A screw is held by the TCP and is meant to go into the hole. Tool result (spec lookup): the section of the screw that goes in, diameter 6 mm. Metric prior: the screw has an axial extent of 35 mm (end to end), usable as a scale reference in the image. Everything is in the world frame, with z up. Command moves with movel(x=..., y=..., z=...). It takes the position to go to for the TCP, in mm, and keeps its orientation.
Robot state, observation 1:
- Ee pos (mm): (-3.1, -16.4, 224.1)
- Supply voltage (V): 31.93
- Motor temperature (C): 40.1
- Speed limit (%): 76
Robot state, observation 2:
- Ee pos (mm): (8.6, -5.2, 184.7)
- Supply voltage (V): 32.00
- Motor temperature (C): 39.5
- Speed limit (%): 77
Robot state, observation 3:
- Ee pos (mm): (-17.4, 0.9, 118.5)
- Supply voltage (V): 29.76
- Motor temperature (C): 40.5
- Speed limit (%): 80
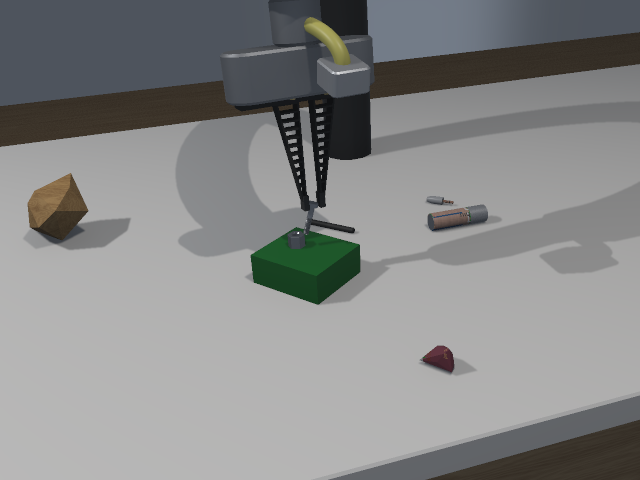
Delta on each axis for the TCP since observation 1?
(-14.3, 17.3, -105.6)

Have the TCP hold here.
movel(x=-17.4, y=0.9, z=118.5)

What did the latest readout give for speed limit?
80%
